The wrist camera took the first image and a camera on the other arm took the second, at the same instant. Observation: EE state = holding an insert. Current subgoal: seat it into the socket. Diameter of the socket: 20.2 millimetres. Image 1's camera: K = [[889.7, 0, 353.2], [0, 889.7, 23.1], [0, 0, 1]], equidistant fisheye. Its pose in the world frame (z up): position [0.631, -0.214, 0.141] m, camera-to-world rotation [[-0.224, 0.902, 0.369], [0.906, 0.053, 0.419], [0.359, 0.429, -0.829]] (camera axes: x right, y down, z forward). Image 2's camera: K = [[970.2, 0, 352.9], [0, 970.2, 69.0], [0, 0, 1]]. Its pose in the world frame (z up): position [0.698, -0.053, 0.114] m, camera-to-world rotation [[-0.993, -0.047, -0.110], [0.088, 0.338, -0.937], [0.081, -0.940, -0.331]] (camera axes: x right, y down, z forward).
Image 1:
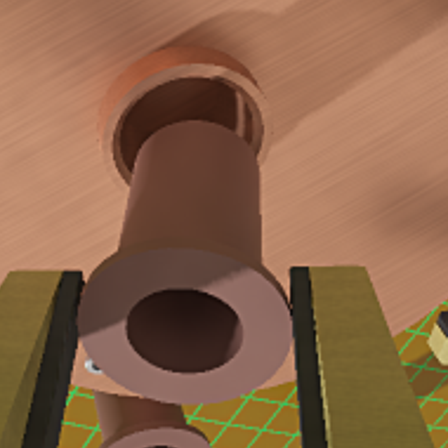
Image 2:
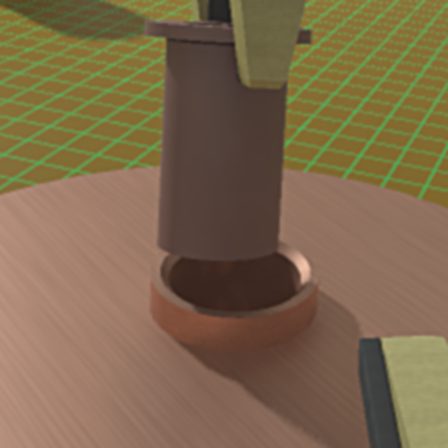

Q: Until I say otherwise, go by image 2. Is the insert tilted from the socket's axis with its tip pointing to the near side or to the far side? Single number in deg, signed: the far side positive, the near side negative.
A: -16
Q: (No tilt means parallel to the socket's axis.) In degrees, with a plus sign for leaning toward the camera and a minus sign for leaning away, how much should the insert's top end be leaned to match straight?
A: +16°
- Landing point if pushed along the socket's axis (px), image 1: [190, 157]
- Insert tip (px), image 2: [218, 244]
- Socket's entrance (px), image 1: [189, 141]
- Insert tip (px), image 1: [197, 175]
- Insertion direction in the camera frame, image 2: [-0.08, 0.94, 0.33]
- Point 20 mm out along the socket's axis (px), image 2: [241, 149]
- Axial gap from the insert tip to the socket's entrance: 4.6 mm
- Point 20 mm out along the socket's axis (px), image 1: [222, 226]
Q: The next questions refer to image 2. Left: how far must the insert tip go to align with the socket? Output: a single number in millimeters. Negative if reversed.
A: -2.8
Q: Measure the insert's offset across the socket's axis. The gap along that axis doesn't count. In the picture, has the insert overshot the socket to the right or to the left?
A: It has overshot to the left.
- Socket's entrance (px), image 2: [235, 269]
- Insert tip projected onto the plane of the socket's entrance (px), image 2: [217, 271]
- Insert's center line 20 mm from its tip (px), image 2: [225, 111]
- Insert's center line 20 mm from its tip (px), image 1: [189, 263]
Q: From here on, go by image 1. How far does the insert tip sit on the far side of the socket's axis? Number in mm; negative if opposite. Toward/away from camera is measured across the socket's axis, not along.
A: +2.8
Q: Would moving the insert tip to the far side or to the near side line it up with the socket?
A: Near side
